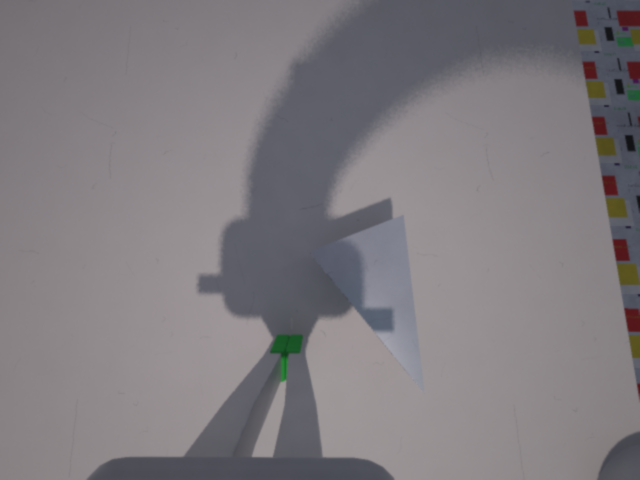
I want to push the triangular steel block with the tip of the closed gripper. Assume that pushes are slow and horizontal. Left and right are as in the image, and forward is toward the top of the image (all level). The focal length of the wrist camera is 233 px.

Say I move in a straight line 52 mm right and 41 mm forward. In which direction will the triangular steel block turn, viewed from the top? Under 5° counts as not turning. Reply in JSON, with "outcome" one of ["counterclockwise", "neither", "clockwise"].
{"outcome": "neither"}

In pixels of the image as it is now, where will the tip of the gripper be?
[363, 287]

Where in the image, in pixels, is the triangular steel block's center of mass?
[372, 282]

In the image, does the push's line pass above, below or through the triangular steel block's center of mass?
Through it

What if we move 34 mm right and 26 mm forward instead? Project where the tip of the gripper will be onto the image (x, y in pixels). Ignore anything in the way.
[338, 309]
